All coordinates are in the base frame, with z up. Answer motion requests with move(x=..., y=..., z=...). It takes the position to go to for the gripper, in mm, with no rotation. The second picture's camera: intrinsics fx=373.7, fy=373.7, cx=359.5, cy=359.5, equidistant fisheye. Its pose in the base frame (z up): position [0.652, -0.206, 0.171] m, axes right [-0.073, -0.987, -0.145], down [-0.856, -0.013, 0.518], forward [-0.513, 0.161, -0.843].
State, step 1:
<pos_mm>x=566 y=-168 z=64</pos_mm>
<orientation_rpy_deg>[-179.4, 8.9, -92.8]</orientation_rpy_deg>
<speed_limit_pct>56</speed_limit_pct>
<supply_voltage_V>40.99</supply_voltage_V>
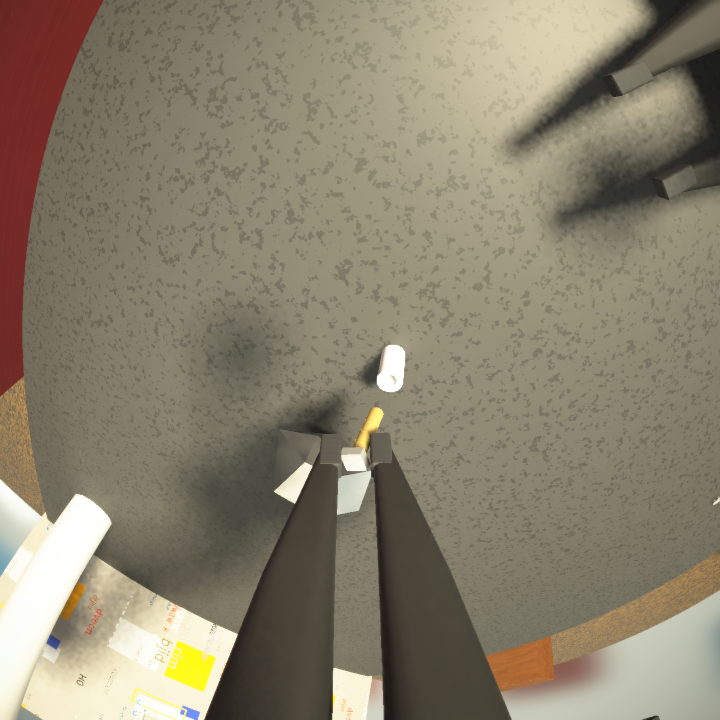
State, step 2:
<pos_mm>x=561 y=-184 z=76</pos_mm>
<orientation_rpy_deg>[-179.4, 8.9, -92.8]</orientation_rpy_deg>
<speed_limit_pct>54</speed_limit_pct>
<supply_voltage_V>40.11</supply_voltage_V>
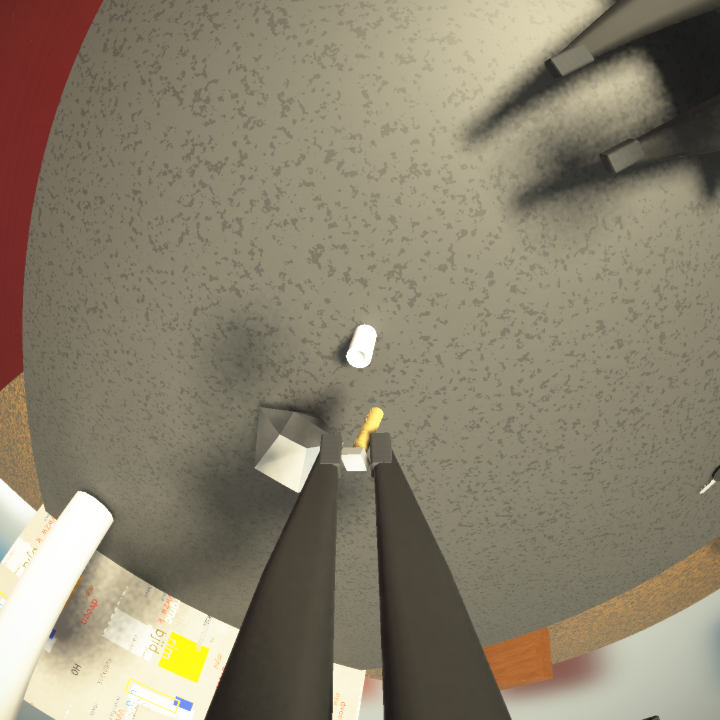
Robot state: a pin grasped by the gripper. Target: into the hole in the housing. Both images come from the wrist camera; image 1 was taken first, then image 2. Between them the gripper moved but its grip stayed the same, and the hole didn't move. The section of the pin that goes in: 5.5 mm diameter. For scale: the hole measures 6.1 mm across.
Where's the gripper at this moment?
x=561 y=-184 z=76

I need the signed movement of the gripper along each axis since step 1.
x=-5 y=-16 z=12

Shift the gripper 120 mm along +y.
move(x=561, y=-64, z=76)
